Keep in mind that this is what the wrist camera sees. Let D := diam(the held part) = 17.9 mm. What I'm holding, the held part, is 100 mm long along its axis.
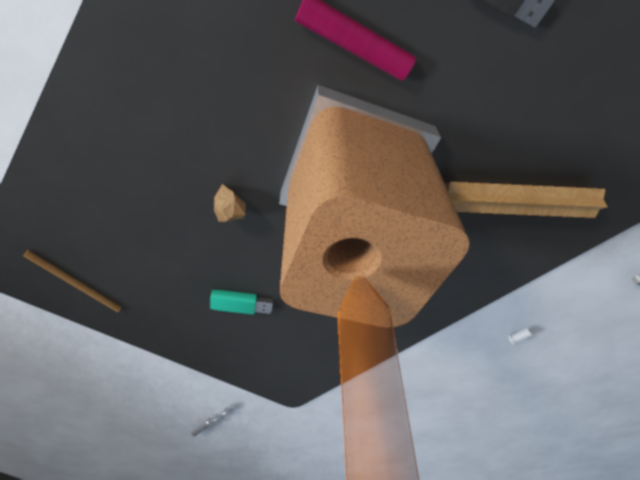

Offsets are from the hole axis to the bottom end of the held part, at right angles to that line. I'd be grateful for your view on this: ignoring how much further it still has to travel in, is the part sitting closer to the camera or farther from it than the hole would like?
farther
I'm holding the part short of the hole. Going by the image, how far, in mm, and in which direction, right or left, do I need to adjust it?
2.2 mm, left
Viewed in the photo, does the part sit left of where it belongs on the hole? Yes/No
No
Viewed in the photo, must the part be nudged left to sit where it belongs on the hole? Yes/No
Yes
